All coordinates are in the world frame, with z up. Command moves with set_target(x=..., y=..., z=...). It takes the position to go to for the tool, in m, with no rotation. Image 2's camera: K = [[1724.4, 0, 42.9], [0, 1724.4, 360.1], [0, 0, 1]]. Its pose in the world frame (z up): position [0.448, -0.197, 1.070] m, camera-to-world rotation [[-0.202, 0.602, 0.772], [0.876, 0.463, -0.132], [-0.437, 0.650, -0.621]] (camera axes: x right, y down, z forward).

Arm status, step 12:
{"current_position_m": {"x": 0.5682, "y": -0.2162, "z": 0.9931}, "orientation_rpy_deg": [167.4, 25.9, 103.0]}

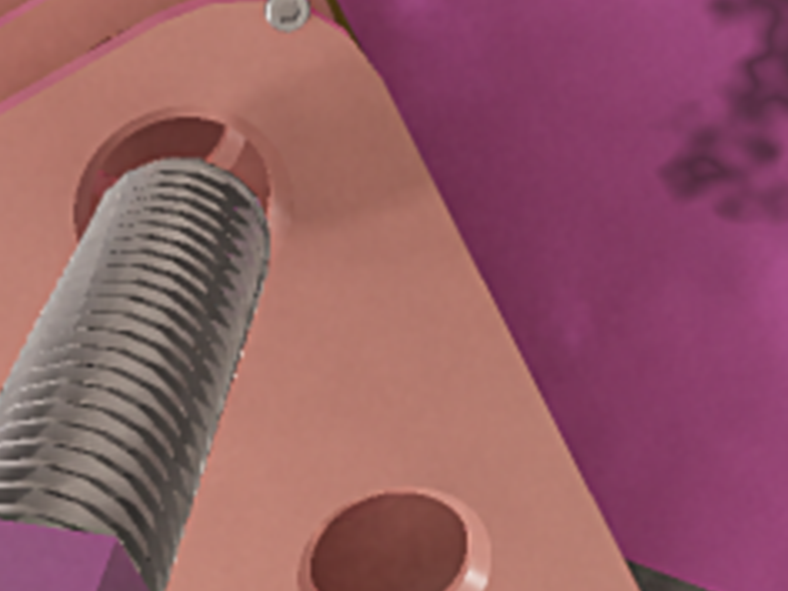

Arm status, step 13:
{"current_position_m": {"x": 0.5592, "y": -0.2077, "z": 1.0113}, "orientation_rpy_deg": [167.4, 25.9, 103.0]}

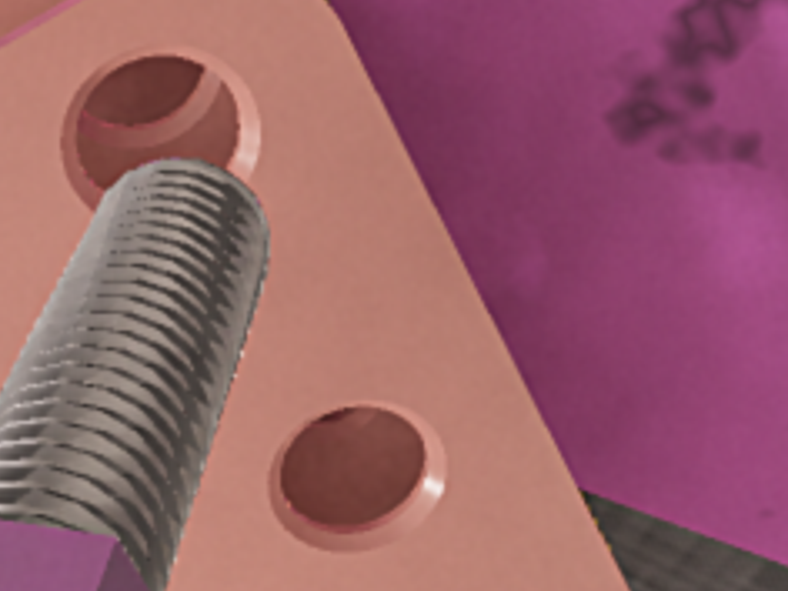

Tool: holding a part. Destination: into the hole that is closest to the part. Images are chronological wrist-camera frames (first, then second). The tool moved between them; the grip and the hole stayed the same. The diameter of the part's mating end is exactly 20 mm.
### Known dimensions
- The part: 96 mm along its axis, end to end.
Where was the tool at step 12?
{"x": 0.5682, "y": -0.2162, "z": 0.9931}

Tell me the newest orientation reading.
[167.4, 25.9, 103.0]

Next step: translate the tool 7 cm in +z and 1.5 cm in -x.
set_target(x=0.5442, y=-0.2077, z=1.0813)
